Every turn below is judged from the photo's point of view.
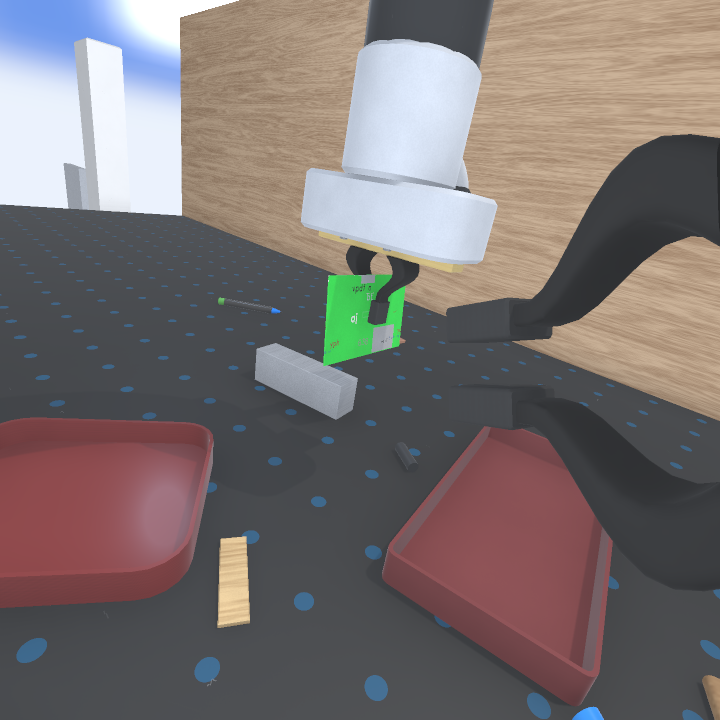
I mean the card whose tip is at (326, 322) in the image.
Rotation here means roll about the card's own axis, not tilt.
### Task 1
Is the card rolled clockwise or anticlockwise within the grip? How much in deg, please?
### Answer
Anticlockwise, 7.9°
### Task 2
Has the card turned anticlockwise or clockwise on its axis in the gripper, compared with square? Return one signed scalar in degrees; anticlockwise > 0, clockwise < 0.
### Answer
7.9
